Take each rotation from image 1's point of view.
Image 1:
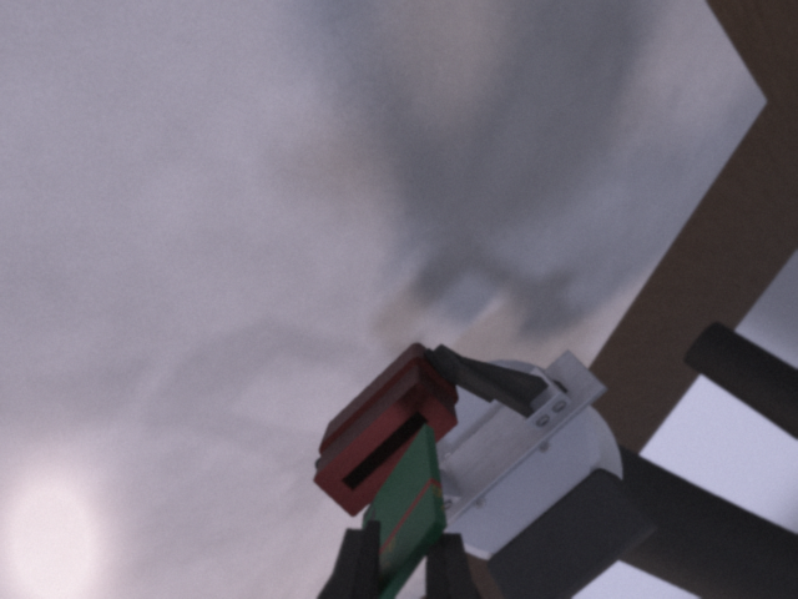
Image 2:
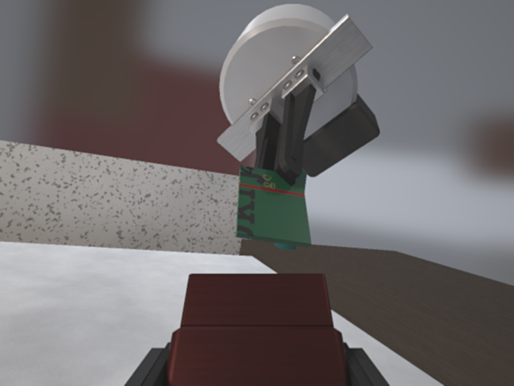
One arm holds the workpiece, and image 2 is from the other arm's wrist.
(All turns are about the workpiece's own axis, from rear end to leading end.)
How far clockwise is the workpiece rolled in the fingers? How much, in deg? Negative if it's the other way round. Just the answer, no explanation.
31
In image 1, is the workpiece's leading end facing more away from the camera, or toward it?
away
